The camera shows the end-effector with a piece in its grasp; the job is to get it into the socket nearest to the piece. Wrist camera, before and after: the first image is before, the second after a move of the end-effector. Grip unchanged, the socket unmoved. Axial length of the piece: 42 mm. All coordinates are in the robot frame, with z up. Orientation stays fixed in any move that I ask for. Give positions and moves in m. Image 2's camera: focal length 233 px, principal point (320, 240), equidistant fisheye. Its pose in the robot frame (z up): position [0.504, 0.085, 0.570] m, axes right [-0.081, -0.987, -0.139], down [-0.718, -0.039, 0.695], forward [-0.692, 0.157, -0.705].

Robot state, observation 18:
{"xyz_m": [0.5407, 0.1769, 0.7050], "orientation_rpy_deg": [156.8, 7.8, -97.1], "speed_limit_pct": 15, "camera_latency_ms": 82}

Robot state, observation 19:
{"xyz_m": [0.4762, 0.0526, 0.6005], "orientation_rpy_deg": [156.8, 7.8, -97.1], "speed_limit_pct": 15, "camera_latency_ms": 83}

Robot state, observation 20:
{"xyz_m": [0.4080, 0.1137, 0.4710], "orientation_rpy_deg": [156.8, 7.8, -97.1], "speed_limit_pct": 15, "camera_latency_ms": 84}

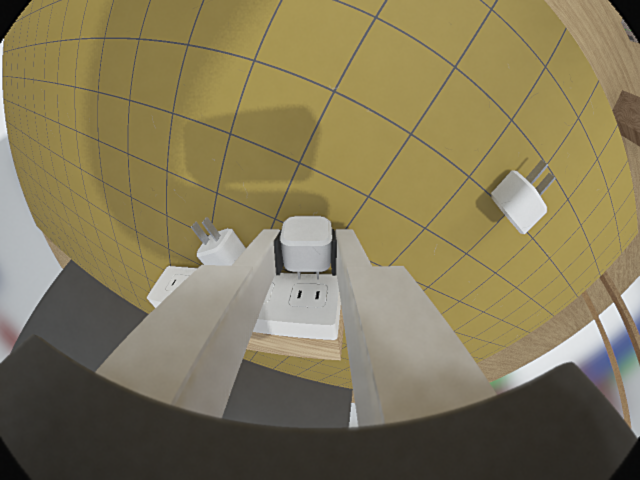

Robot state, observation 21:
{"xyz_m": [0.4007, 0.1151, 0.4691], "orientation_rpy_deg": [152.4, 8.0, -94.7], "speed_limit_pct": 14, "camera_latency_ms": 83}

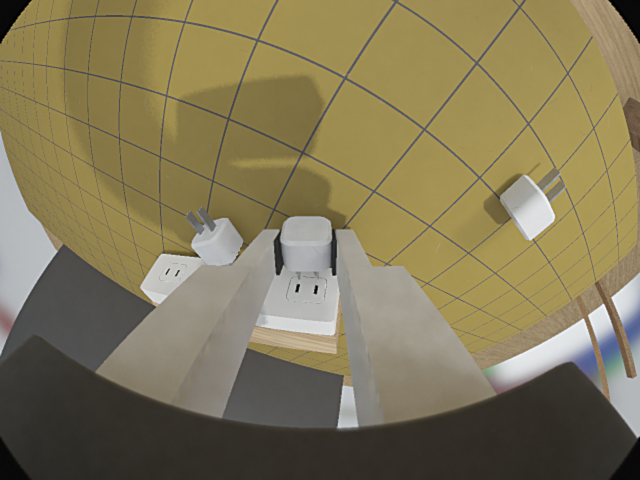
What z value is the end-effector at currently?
0.4691 m
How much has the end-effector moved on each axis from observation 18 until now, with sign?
[-0.1400, -0.0618, -0.2359]
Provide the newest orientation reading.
[152.4, 8.0, -94.7]
